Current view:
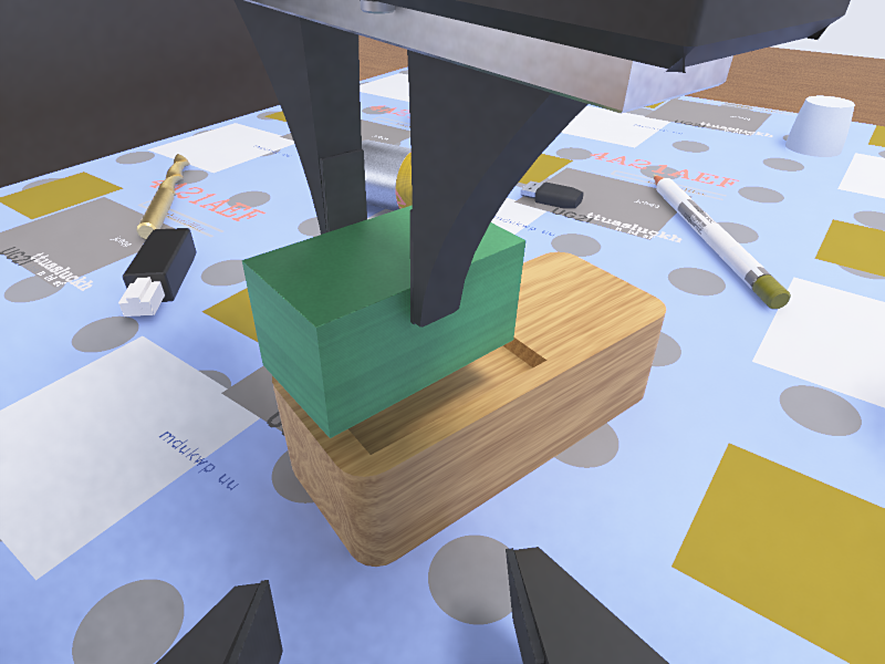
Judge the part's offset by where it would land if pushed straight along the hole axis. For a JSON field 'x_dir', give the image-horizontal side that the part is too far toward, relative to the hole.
left

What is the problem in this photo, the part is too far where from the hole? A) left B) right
A

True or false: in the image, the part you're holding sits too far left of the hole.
True

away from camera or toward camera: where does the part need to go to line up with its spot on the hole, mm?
away from camera, 4.7 mm

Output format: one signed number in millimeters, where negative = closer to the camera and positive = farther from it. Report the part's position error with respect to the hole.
-4.7

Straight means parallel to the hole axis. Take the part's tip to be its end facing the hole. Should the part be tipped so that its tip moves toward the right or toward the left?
Its tip should move toward the right.

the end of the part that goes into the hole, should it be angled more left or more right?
right

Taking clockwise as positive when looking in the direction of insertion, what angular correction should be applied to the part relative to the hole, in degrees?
3°

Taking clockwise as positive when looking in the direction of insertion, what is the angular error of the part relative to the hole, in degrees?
-3°

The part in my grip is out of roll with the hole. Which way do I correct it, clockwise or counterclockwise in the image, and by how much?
Clockwise, by 3°.
